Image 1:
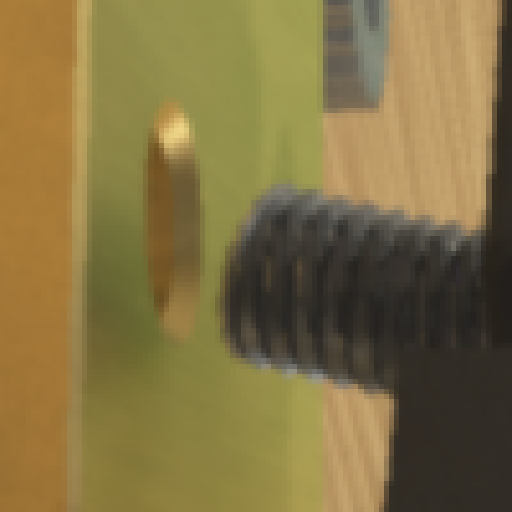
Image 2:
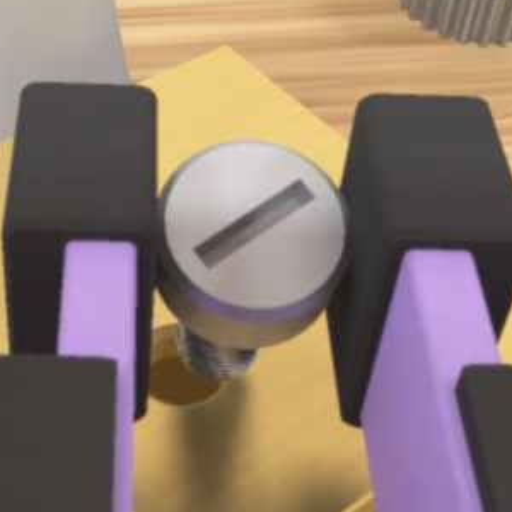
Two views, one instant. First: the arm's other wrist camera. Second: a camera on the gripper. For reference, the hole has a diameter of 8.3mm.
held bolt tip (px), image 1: (259, 272)
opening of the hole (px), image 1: (175, 223)
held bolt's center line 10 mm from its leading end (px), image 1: (478, 323)
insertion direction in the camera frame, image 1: [-1.00, 0.03, 0.00]
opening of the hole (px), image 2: (182, 363)
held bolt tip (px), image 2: (216, 343)
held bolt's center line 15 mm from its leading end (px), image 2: (235, 285)
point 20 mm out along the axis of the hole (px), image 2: (195, 219)
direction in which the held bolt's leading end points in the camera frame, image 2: [-0.08, 0.48, 0.87]
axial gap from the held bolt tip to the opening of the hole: 3.0 mm
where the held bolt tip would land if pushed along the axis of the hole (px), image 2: (214, 362)
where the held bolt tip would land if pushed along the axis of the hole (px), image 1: (189, 274)

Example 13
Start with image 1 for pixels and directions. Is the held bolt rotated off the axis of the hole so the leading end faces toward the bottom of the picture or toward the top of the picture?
up

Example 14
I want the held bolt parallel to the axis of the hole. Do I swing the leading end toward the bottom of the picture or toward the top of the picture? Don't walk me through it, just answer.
down

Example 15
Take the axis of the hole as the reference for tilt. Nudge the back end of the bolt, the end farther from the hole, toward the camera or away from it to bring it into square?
Away from it

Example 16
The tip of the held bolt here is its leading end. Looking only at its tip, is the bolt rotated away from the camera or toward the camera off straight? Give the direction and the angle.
Away from the camera, 14°

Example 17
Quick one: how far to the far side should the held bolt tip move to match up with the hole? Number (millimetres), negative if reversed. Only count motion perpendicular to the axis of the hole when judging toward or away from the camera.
-2.3

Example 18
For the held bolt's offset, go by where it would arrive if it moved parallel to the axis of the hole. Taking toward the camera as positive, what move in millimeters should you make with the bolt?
2.3 mm

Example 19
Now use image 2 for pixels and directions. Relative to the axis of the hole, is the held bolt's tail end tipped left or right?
right

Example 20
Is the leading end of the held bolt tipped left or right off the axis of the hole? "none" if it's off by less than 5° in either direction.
none
